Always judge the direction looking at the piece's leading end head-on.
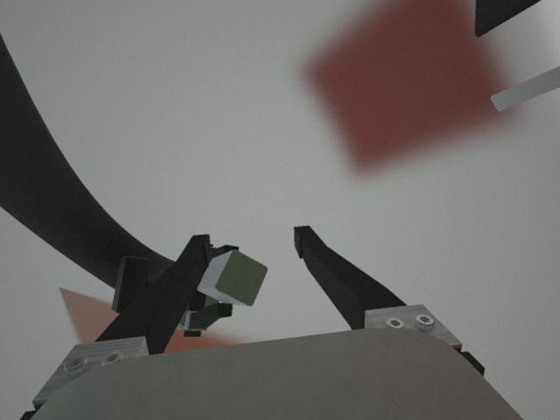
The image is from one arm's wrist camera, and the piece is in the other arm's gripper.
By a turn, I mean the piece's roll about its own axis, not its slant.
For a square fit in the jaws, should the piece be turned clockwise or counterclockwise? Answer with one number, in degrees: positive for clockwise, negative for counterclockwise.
-20
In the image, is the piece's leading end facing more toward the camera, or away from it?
toward
